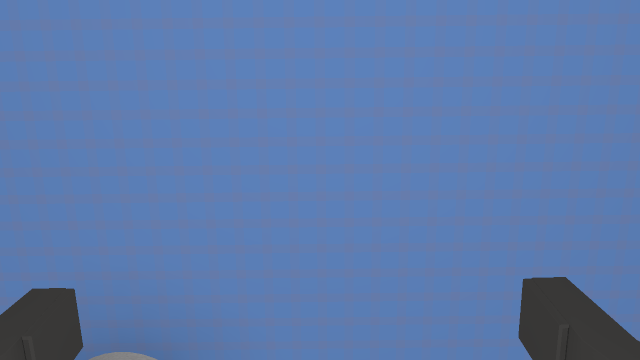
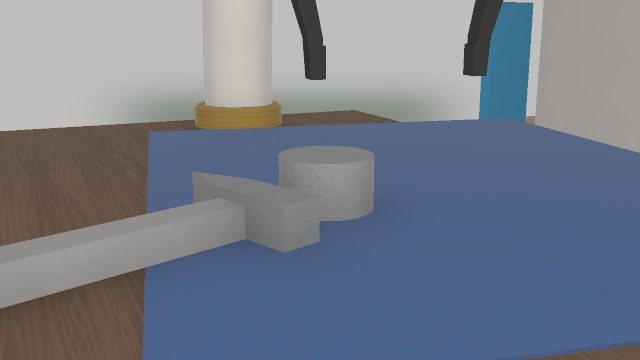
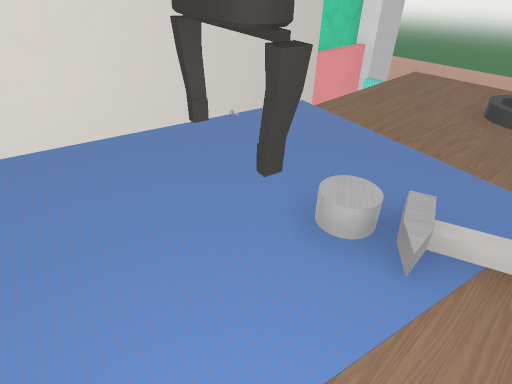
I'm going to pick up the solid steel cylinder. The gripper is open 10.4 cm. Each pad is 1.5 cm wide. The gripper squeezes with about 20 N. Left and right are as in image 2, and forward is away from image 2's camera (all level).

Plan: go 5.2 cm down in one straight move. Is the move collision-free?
Yes
